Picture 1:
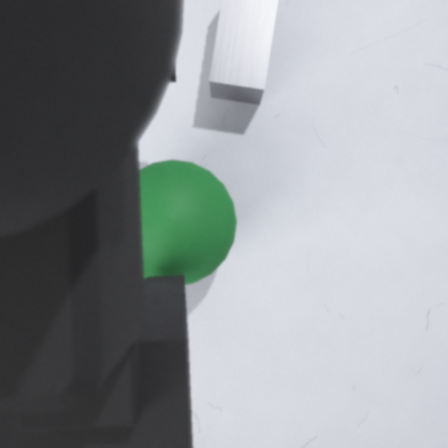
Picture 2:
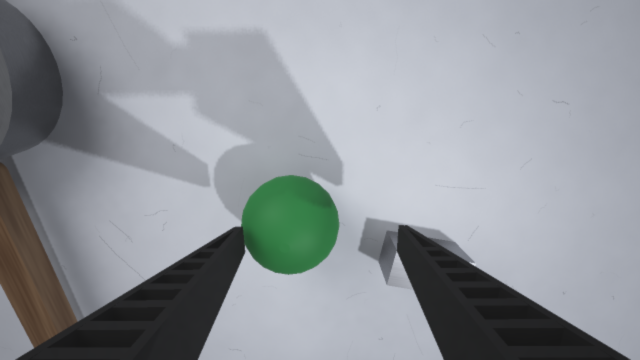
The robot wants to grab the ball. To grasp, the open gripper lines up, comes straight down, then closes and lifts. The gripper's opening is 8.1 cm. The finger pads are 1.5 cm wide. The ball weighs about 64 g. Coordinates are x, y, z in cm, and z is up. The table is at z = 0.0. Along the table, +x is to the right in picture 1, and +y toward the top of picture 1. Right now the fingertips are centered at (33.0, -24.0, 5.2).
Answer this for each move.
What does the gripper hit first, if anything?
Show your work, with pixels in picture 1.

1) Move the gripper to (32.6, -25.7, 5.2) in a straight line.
Path of the gripper's tip: (162, 179) to (154, 219)
Height above the table: 5.2 cm to 5.2 cm
Nothing is in the way.
Answer: Nothing
